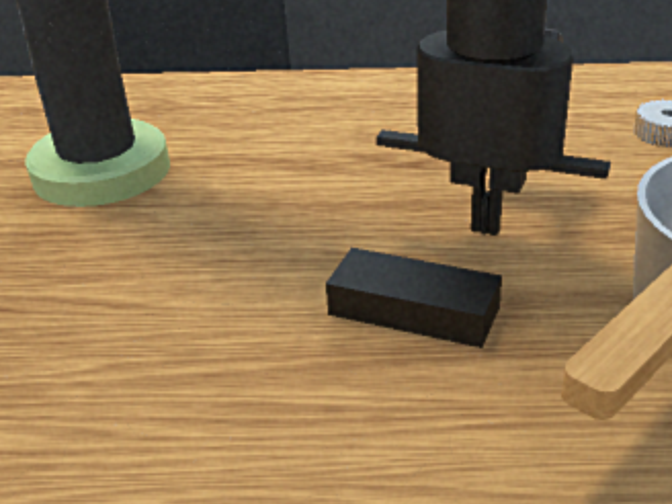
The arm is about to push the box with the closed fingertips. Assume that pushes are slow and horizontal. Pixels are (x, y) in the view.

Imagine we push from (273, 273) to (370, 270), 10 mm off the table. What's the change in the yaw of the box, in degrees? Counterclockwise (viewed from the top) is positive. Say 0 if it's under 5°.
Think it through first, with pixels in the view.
In the view, it goes mostly right.
The center of mass is at (414, 295).
The push's line passes above the center of mass.
Pushing right, above the center of mass, turns it clockwise.
Answer: -13
